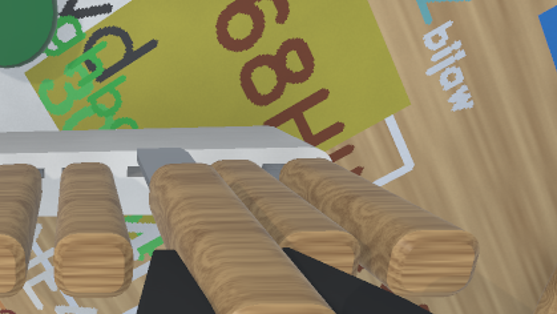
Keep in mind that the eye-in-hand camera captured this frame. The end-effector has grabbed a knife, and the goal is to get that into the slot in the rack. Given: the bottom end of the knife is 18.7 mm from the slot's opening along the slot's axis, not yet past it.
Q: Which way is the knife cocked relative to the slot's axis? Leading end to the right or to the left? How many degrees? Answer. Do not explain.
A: left, 1 degree
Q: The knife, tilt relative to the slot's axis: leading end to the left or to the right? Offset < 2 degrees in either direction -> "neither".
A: neither
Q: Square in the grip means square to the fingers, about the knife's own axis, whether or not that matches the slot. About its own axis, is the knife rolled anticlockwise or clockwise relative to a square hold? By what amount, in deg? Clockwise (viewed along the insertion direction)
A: 0 degrees
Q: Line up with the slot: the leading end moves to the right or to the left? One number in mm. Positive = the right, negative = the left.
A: 1
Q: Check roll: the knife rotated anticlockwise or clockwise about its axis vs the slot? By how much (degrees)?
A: 0 degrees
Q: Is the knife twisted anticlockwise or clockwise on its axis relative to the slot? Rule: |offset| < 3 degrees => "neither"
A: neither
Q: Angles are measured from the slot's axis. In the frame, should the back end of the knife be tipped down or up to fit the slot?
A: up
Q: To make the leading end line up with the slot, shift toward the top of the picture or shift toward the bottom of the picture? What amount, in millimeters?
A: down, 11 mm
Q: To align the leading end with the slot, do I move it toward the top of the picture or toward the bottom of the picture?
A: down
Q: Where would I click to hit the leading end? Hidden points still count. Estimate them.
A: (158, 149)
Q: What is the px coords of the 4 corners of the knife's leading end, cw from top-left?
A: (137, 148), (179, 147), (179, 150), (136, 151)
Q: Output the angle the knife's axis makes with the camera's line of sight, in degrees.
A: 16 degrees
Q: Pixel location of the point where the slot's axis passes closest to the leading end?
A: (158, 184)
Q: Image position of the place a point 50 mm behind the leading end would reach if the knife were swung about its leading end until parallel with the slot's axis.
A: (186, 190)
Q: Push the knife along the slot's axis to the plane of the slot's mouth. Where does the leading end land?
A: (151, 139)
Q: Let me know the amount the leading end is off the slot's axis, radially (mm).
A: 11 mm
